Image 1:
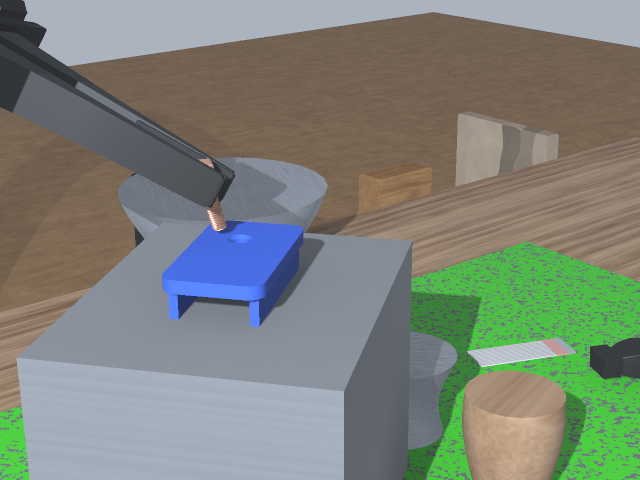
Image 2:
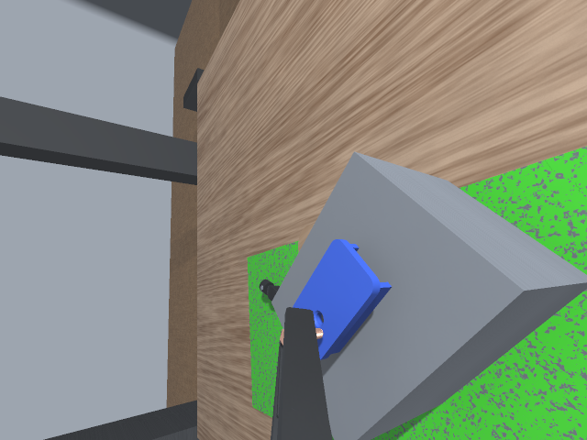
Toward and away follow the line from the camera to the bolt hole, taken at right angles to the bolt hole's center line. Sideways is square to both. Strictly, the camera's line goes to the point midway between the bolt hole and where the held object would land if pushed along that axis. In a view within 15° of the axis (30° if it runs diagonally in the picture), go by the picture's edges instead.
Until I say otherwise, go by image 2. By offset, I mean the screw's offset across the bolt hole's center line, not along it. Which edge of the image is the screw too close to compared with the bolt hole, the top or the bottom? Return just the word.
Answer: bottom
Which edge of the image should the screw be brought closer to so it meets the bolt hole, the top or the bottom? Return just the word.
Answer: top
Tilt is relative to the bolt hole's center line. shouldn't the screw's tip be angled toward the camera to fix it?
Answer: yes
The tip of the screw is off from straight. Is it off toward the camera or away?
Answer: away
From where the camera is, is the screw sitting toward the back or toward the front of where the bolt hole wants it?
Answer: front
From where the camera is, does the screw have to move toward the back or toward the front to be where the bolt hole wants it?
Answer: back
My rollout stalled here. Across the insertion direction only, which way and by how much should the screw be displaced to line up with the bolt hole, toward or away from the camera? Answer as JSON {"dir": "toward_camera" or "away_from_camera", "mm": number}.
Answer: {"dir": "away_from_camera", "mm": 3.0}
